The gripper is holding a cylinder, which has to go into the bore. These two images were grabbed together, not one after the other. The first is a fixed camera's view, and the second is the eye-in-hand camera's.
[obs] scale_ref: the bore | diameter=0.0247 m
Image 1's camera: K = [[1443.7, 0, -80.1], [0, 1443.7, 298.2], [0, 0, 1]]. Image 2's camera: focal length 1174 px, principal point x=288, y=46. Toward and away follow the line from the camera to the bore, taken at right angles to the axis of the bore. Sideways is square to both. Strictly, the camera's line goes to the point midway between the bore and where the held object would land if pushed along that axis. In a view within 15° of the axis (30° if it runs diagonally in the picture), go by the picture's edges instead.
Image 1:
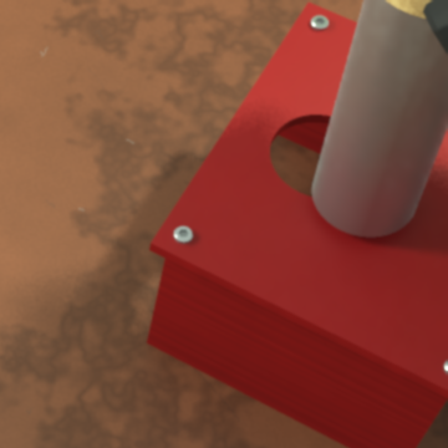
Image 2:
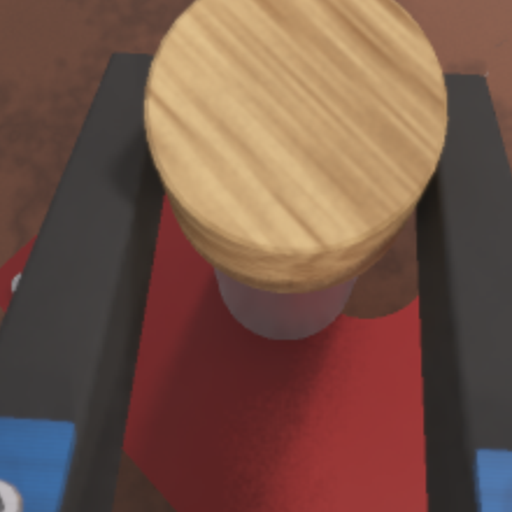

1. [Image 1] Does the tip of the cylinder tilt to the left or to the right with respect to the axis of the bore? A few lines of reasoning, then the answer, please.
Tip at x=364, y=194
50 mm back along its center line: x=413, y=47
If it were straight, that would be at x=422, y=54
The difference has a component of 11.1 px to the left
At about 5.12 px/mm, that's 11.1 / 5.12 = 2.2 mm
Its tail end leans asin(2.2 / 50) = 3° that way, so its tip points to the right
Final answer: Right
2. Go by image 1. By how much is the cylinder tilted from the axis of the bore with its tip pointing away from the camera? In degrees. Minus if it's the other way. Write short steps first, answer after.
If it were straight, the cylinder would be seen about 37° from end-on
It's seen about 38° from end-on
Its tail end leans 38 - 37 = 1° further from the camera, so its tip points nearer to the camera
Final answer: -1
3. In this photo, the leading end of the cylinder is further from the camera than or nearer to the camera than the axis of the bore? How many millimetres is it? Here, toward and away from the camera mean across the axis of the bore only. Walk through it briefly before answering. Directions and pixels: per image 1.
Tip at x=364, y=194, bore at x=322, y=155
Gap along the axis ≈ 2.1 mm
Pushed straight in, it lands at x=362, y=199
Its miss has a component of 29.1 px nearer to the camera
Scale that way ≈ 3.43 px/mm
Offset = 29.1 / 3.43 = 8.5 mm
Final answer: 8.5 mm nearer
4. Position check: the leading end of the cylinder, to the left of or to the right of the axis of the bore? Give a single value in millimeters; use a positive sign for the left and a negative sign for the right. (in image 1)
-12.1
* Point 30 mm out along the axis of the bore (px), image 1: x=350, y=75
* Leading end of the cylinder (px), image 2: x=285, y=270
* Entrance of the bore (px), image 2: x=365, y=247
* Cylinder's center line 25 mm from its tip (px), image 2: x=287, y=243
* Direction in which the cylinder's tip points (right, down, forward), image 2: [-0.01, 0.35, 0.94]
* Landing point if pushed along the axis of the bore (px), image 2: x=285, y=272
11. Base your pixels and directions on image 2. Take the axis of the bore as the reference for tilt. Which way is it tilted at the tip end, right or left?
left
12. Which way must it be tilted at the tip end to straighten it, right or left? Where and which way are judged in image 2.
right
